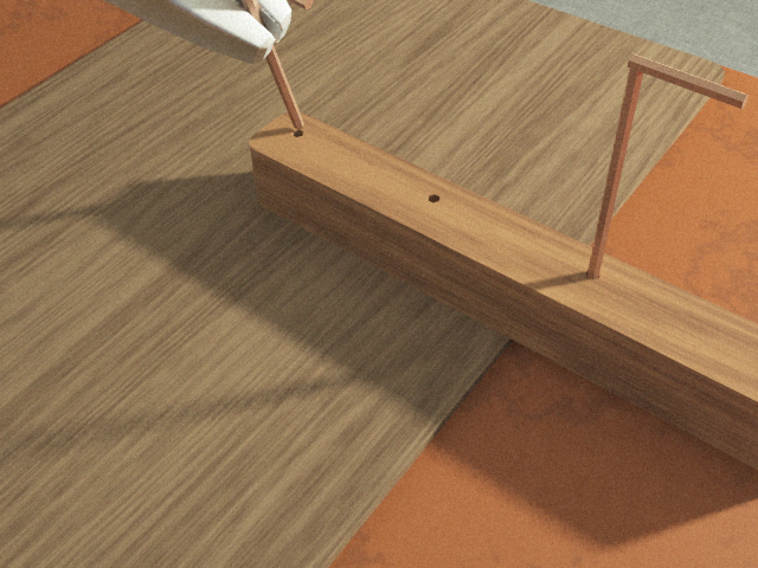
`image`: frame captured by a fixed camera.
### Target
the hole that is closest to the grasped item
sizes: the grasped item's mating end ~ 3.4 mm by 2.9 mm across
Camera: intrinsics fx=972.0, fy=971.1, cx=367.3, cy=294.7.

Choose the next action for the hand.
Swing the grasped item's tail end 10.4 degrees to the right and 17.3 degrees further from the camera, pivoting on its lower end. Move the grasped item 0.07 cm to the left and 0.21 cm nearer to the camera. Then slide it straight in.
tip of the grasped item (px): (299, 125)
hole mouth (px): (297, 133)
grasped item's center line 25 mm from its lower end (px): (279, 76)
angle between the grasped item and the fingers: 60.3 degrees
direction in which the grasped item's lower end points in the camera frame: [0.17, 0.42, 0.89]
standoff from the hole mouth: 0.12 cm
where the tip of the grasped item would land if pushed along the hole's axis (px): (299, 128)
